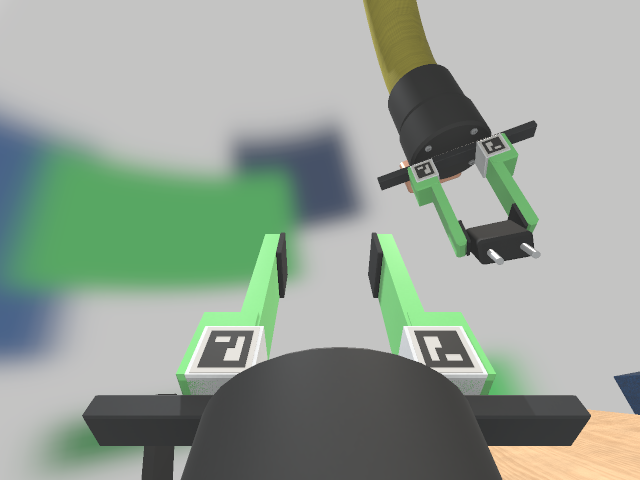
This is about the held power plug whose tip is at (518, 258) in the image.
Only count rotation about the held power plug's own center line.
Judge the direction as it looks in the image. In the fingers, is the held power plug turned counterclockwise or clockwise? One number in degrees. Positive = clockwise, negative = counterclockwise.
+6.0
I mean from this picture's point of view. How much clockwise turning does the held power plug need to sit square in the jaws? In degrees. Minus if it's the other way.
-6.0
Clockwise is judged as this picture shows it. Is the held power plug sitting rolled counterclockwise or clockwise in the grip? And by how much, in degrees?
Clockwise, 6.0 degrees
